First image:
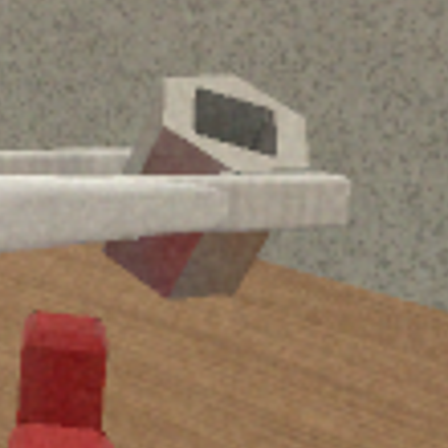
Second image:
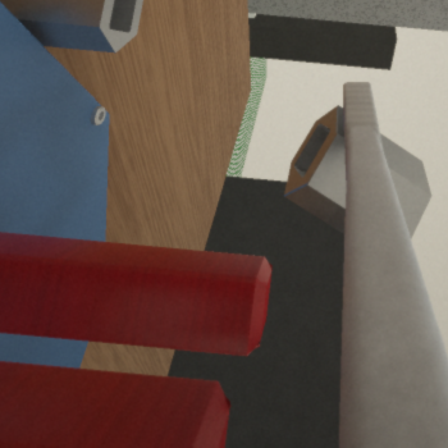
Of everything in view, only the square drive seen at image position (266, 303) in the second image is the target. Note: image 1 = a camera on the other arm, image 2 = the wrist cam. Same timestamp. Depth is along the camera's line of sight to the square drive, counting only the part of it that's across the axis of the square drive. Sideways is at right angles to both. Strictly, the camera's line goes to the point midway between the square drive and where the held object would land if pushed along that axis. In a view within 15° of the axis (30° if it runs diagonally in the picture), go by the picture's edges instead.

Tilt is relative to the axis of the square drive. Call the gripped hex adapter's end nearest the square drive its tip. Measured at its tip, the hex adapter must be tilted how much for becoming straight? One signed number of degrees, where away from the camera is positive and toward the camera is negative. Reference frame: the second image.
+21.9°
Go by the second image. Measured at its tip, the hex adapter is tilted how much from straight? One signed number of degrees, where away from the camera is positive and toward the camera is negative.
-21.9°
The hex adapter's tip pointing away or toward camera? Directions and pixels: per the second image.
toward
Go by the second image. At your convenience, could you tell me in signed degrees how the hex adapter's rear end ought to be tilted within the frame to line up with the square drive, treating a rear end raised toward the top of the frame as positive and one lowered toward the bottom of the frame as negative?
+22.1°
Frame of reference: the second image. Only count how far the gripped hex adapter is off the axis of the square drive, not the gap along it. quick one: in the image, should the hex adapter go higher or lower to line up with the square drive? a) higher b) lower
b
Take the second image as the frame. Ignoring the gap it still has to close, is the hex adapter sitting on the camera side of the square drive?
No
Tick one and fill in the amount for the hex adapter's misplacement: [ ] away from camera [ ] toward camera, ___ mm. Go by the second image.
Away from camera, 9.6 mm
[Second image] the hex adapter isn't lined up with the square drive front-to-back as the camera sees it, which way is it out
back, away from the camera
